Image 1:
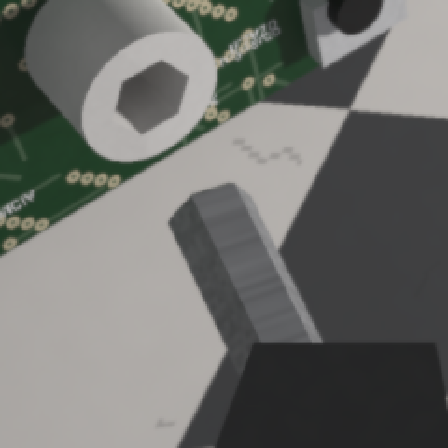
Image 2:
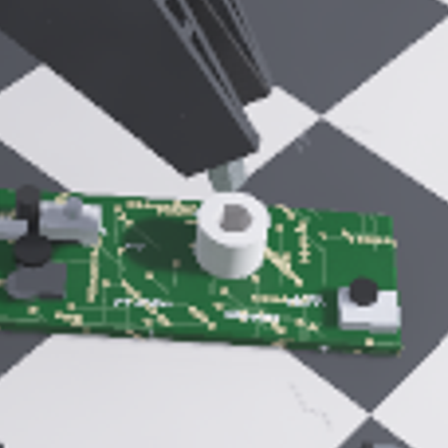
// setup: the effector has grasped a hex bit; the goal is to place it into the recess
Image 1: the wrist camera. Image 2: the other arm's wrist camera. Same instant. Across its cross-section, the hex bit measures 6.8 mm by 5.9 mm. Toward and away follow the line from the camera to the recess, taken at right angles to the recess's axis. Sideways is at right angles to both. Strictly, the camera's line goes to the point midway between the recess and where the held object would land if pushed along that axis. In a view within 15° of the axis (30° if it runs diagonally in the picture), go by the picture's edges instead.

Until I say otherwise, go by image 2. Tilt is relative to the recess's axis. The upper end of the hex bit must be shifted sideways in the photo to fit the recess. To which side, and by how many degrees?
Right, 10°

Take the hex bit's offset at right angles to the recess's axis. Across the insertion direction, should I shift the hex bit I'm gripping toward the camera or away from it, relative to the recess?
I should shift it away from the camera.

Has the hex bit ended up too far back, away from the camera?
No

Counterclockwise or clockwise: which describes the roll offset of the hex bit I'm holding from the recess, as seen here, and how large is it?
Clockwise, 10°.

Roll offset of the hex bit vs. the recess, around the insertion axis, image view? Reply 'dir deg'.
cw 10

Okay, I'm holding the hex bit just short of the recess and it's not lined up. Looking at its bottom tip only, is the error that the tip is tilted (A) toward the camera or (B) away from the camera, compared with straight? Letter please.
B

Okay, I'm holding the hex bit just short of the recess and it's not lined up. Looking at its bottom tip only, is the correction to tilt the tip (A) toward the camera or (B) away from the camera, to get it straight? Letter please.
A

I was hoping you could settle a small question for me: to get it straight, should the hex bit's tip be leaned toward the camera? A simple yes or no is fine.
Yes

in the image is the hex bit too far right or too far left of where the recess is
too far left

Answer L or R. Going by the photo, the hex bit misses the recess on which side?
L

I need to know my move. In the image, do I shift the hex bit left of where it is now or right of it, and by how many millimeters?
Right of it, 2.0 mm
